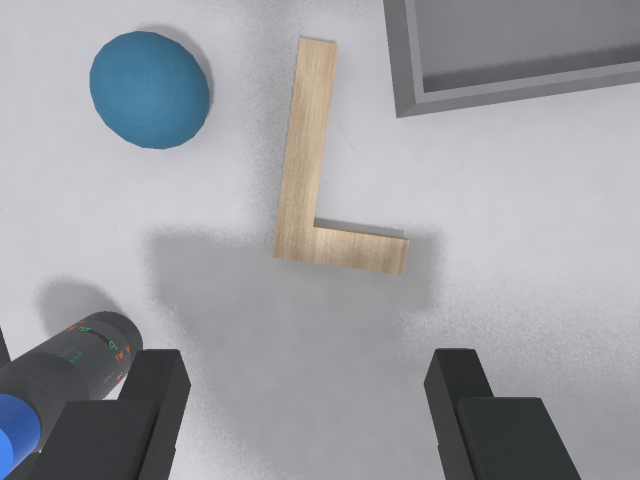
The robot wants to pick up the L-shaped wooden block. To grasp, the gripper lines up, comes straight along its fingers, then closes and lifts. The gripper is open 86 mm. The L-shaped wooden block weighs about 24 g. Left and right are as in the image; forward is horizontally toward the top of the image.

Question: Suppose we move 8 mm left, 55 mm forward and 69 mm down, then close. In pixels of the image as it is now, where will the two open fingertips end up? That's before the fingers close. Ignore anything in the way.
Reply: (209, 200) and (376, 202)

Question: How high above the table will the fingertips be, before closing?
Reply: 16 mm

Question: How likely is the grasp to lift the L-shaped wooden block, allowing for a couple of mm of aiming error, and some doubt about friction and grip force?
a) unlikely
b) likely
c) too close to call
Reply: c

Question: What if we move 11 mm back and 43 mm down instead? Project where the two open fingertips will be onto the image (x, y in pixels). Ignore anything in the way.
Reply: (217, 343) and (399, 343)

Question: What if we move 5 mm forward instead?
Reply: (186, 351) and (428, 350)

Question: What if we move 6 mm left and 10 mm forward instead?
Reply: (168, 336) and (412, 335)

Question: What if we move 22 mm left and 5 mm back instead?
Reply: (126, 378) and (367, 377)
